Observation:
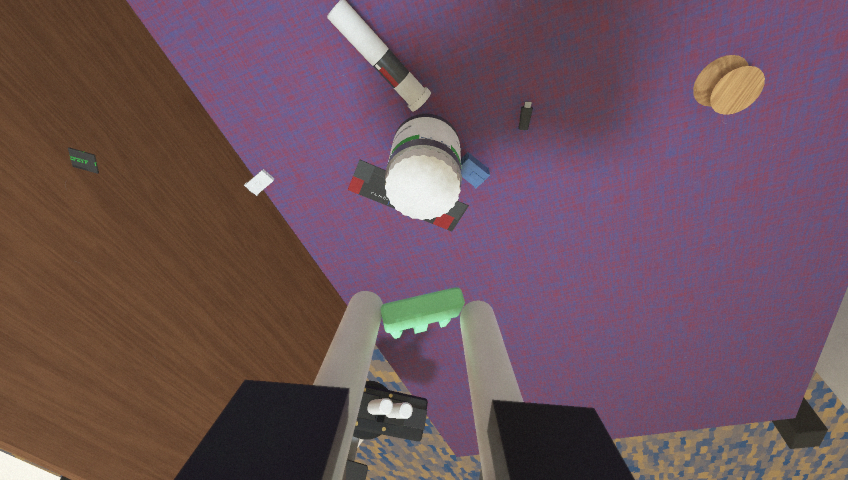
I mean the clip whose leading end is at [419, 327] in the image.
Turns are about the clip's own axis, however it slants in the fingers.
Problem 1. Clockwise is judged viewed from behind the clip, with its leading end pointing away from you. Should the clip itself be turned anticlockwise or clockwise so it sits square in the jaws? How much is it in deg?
clockwise, 18.4 degrees
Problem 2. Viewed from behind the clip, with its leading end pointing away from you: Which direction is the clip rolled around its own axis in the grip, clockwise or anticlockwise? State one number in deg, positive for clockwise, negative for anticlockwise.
-18.4
